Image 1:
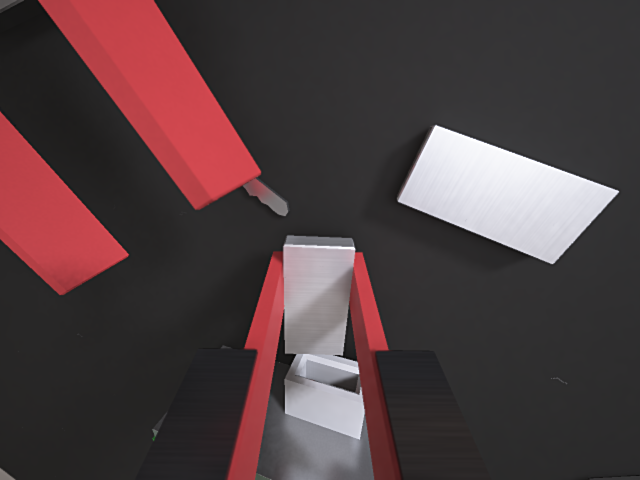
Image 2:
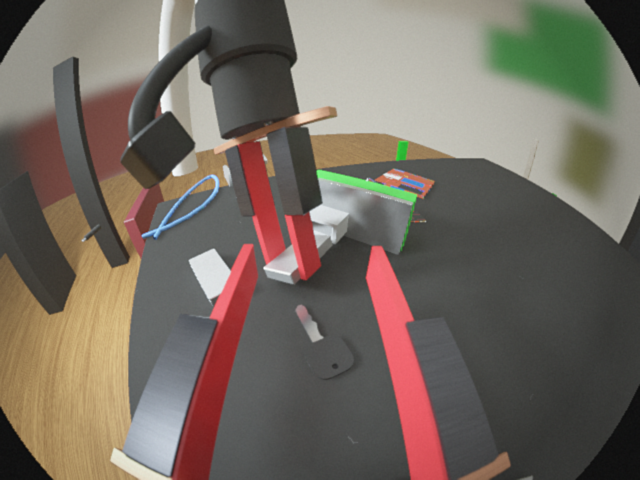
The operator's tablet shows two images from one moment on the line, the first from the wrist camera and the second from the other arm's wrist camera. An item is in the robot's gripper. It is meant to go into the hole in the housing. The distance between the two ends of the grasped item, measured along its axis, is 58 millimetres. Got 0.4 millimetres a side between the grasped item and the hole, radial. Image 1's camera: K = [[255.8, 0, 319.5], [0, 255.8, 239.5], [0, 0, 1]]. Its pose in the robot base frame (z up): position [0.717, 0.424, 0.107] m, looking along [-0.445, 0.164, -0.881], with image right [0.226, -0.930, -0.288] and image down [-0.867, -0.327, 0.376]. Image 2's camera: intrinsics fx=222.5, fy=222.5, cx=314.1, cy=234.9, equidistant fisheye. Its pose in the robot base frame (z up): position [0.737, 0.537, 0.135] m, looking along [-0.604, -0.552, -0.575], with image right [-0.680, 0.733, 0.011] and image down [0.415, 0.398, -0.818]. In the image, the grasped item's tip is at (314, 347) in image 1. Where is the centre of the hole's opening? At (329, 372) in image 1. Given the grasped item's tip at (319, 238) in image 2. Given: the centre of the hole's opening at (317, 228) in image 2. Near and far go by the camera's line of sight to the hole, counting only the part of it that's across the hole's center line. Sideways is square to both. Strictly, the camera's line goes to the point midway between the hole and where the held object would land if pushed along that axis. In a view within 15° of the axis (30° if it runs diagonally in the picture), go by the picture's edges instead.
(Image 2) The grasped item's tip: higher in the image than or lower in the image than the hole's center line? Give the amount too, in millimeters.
7.7 mm lower
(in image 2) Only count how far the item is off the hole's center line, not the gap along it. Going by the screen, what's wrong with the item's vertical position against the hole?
It's low
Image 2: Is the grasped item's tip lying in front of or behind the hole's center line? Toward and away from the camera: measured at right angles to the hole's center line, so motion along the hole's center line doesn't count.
In front
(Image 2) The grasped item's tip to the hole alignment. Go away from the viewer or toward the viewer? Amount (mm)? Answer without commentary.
4.5 mm away
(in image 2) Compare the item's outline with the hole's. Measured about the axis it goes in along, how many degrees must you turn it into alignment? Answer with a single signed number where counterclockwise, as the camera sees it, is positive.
-17 degrees
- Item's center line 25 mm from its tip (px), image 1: (316, 306)
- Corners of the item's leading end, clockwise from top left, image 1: (288, 339), (340, 341), (341, 355), (286, 353)
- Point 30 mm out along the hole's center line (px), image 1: (333, 325)
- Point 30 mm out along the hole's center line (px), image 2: (299, 244)
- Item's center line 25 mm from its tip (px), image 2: (303, 253)
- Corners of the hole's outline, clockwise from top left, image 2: (305, 219), (331, 228), (330, 237), (305, 228)
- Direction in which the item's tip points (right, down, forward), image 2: [0.53, -0.46, 0.71]
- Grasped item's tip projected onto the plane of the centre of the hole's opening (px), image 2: (325, 232)
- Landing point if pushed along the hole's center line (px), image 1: (313, 365)
